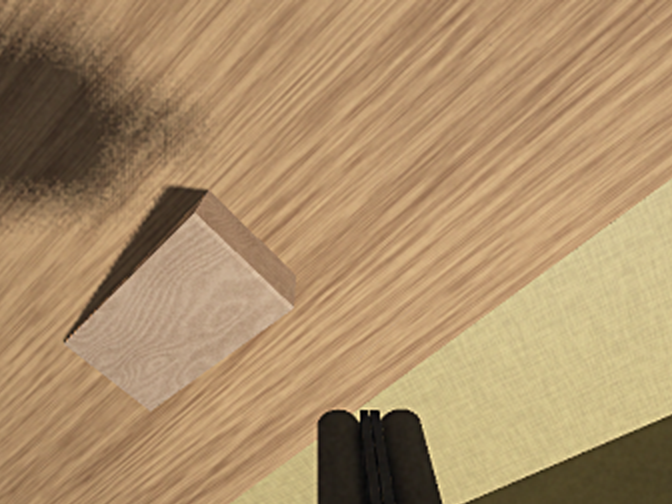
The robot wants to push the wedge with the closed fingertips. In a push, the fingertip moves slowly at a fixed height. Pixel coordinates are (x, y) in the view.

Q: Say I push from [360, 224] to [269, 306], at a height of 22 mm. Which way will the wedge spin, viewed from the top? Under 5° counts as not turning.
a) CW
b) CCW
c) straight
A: a
